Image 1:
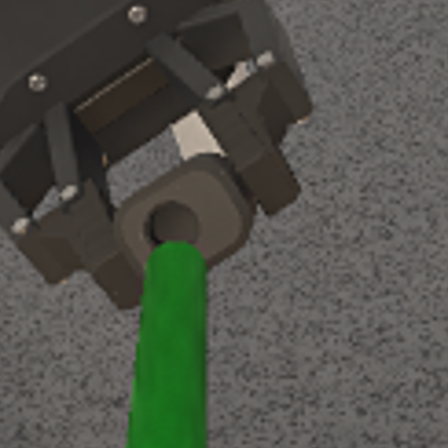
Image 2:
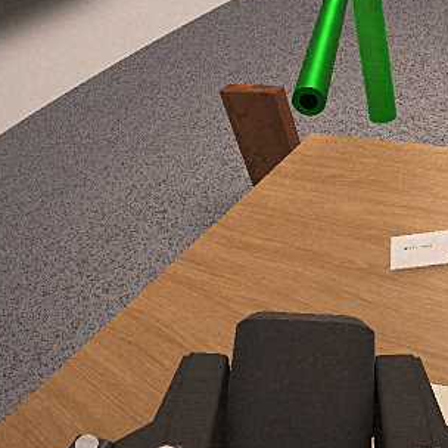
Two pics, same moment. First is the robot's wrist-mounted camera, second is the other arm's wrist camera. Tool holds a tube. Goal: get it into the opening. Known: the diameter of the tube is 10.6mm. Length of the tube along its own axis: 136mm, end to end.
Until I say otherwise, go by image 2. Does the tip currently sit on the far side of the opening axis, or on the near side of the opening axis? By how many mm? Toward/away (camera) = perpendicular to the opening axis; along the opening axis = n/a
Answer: 4 mm to the far side
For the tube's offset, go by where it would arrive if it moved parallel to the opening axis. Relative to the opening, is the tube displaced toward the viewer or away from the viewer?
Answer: Away from the viewer
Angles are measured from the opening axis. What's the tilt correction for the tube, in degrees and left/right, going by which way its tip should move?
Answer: 5° right
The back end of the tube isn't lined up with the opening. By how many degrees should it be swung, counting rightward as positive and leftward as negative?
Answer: -5°
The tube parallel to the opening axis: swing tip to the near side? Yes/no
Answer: no
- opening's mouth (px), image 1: (171, 229)
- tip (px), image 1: (176, 269)
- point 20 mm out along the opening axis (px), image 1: (162, 240)
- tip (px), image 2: (308, 101)
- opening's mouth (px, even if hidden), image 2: (317, 327)
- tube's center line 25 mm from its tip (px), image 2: (319, 61)
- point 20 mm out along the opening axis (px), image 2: (322, 248)
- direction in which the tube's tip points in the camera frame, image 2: [-0.14, 0.60, -0.79]
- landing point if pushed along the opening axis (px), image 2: (286, 329)
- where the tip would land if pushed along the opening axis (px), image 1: (205, 223)
